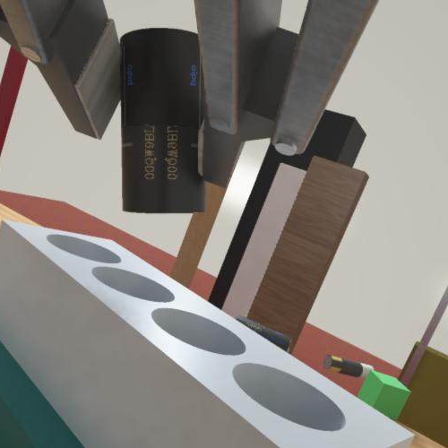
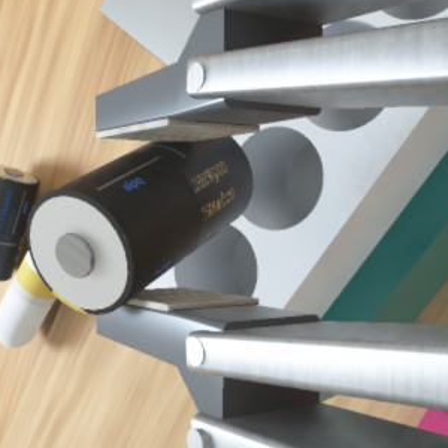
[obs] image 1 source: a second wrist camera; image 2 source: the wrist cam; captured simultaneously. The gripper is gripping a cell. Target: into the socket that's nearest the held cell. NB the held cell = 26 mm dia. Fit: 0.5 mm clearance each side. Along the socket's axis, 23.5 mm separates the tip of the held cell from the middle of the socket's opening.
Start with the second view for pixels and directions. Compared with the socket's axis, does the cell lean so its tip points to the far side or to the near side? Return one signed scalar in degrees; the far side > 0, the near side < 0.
3
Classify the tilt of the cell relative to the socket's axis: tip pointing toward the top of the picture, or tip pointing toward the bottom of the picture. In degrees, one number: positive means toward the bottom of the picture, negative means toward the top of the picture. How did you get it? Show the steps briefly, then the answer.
Tip at (204, 175)
50 mm back along its center line: (76, 254)
If it were straight, that would be at (61, 164)
The difference has a component of 88.7 px toward the bottom of the picture
At about 5.26 px/mm, that's 88.7 / 5.26 = 16.9 mm
Its back end leans asin(16.9 / 50) = 20° that way, so its tip points toward the top of the picture
Final answer: -20
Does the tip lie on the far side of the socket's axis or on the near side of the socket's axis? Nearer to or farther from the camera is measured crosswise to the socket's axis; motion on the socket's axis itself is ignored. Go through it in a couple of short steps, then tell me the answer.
The second view: tip at (204, 175), socket at (274, 178)
The first view: tip at (164, 211), socket at (133, 283)
Let g be the gap along the axis, d the offset away from the second view's camera, and s the offset downward in the second view
s ≈ 0.6 mm
In the second view it looks 16.6 mm out along the axis: 0.46 g + 0.89 d = 16.6
In the first view it looks 24.3 mm out along the axis: 0.97 g + 0.25 d + 0.08 s = 24.3
Solving: g = 23.3 mm, d = 6.6 mm
Final answer: Far side
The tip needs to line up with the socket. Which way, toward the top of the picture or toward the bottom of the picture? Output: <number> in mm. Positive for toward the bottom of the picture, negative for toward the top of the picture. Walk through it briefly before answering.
Tip at (204, 175), socket at (274, 178)
Gap along the axis ≈ 23.5 mm
Pushed straight in, it lands at (252, 179)
Its miss has a component of 2.3 px toward the bottom of the picture
Scale that way ≈ 3.85 px/mm
Offset = 2.3 / 3.85 = 0.6 mm
Final answer: -0.6
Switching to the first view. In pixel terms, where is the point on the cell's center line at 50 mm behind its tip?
(164, 41)
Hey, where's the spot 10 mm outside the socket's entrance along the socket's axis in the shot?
(144, 253)
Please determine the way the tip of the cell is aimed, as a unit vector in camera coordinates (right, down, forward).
[-0.01, 0.99, 0.17]
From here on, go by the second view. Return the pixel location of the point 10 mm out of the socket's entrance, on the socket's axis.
(256, 177)
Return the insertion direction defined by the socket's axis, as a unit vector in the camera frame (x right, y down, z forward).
[0.60, -0.02, 0.80]
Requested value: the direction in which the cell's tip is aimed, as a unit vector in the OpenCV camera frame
[0.54, -0.36, 0.76]
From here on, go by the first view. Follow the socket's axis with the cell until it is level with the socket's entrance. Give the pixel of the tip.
(139, 280)
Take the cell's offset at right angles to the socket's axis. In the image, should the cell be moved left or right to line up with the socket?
Left
